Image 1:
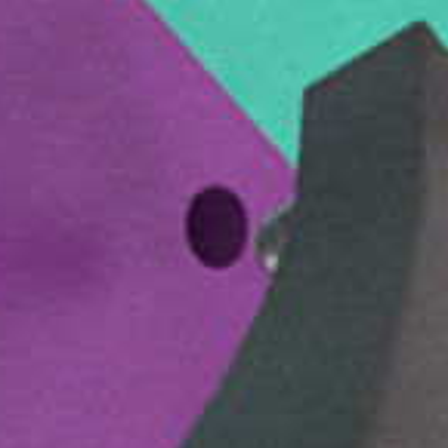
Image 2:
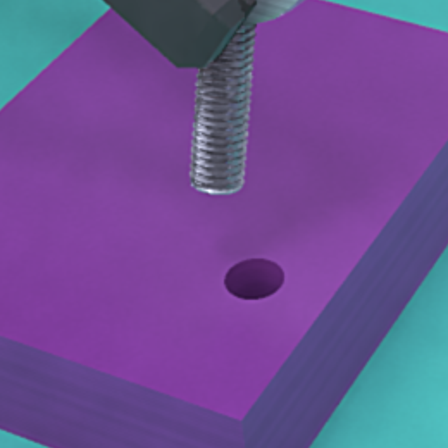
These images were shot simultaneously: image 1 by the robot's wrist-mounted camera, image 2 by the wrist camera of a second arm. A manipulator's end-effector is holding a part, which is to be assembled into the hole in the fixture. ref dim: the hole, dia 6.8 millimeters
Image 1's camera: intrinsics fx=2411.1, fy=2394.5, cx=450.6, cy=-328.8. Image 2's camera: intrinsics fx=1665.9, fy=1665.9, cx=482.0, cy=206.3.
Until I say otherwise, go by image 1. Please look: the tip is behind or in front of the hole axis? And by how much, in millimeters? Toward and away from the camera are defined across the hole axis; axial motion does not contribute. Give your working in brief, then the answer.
Image 1: tip at (286, 247), hole at (217, 226)
Image 2: tip at (216, 183), hole at (254, 278)
Let g be the gap along the axis, d the offset away from image 1's camera, and s the offset downward in image 1
s ≈ 2.2 mm
In image 1 it looks 5.1 mm out along the axis: 0.65 g + 0.76 d - 0.01 s = 5.1
In image 2 it looks 10.8 mm out along the axis: 0.73 g - 0.67 d - 0.12 s = 10.8
Solving: g = 12.0 mm, d = -3.5 mm
=> In front, 3.5 mm

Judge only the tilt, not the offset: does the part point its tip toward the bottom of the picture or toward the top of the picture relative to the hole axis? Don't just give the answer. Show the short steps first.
Tip at (286, 247)
10 mm back along its center line: (350, 210)
If it were straight, that would be at (376, 237)
The difference has a component of 30.7 px toward the top of the picture
At about 13.79 px/mm, that's 30.7 / 13.79 = 2.2 mm
Its rear end leans asin(2.2 / 10) = 13° that way, so its tip points toward the bottom of the picture
=> Down

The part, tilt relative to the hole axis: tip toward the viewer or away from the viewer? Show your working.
Tip at (286, 247)
10 mm back along its center line: (350, 210)
If it were straight, that would be at (376, 237)
The difference has a component of 19.6 px toward the viewer
At about 9.73 px/mm, that's 19.6 / 9.73 = 2.0 mm
Its rear end leans asin(2.0 / 10) = 12° that way, so its tip points away from the viewer
=> Away
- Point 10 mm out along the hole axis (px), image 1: (300, 216)
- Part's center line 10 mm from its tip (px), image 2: (222, 99)
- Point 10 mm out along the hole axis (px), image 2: (246, 212)
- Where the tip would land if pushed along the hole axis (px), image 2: (227, 263)
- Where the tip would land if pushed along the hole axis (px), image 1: (185, 258)
